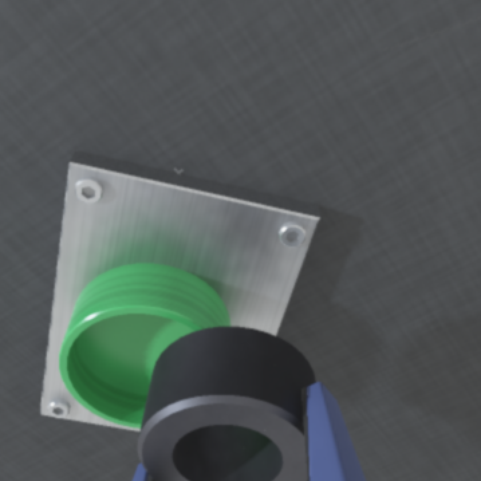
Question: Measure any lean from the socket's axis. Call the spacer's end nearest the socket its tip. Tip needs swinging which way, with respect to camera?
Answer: Away from the camera.
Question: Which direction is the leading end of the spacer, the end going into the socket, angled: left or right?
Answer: right
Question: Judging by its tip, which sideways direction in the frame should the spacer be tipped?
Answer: Left
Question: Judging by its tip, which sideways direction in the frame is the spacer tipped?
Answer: Right
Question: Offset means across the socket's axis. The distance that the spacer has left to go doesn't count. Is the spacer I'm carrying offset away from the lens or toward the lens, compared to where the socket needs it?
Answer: It's offset toward the lens.
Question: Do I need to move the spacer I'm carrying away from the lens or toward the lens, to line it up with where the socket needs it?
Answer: I need to move it away from the lens.
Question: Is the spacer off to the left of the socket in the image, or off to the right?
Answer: It's off to the right.
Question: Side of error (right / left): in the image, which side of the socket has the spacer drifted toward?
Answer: Right
